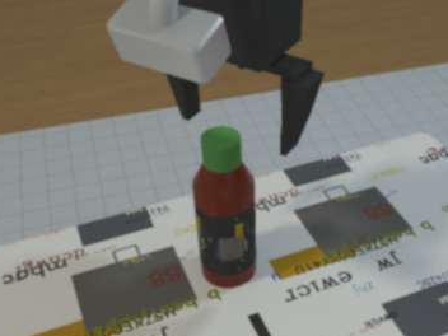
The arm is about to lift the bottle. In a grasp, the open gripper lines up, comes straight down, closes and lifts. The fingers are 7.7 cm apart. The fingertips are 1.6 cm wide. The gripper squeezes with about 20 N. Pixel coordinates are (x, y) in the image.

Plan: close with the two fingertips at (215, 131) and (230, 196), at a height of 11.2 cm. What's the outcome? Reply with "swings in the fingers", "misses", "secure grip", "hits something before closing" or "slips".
secure grip
